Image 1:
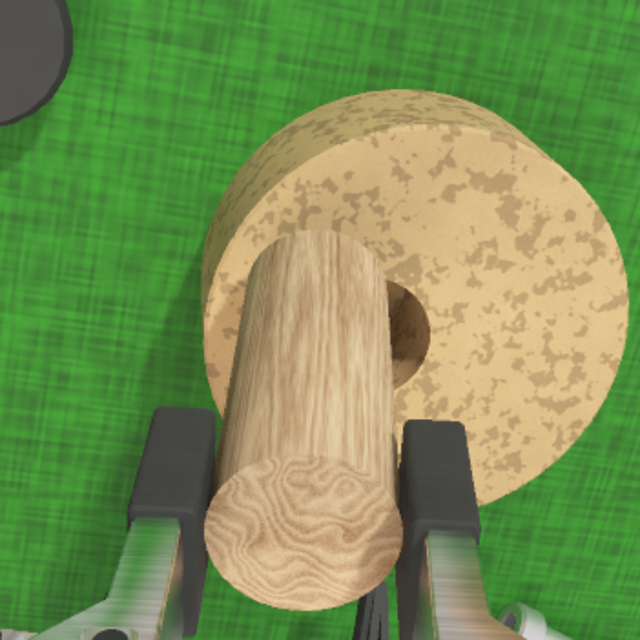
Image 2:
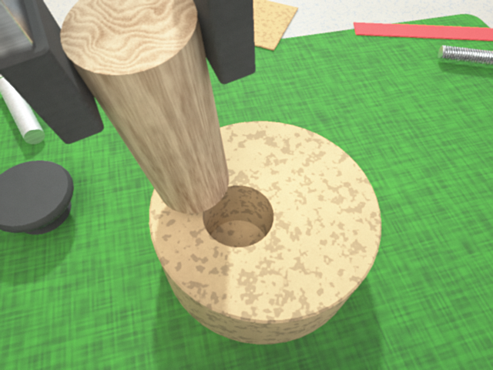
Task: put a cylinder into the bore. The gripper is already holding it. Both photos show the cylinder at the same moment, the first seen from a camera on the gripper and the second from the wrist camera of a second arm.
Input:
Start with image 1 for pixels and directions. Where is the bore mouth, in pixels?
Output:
(365, 339)
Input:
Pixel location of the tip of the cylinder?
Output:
(316, 293)
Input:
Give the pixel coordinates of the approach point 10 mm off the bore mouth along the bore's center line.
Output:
(372, 357)
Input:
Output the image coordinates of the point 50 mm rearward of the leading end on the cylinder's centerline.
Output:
(309, 426)
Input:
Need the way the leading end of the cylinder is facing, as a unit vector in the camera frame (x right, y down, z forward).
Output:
[0.00, -0.43, 0.90]
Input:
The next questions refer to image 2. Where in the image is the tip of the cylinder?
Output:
(193, 179)
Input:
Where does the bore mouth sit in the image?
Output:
(238, 214)
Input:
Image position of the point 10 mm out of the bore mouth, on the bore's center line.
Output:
(238, 202)
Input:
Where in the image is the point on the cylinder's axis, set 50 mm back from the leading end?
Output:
(162, 103)
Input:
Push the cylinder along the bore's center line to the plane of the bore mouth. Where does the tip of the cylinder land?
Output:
(195, 195)
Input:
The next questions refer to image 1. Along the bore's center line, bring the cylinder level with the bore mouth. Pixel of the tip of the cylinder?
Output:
(310, 272)
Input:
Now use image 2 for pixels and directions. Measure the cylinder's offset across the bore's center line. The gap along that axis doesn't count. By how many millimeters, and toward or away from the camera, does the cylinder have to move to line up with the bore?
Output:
11.7 mm toward the camera.
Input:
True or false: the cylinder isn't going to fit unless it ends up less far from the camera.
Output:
True
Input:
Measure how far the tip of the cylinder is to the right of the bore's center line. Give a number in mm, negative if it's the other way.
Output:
-18.0
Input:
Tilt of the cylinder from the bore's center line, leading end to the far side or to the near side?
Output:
Far side
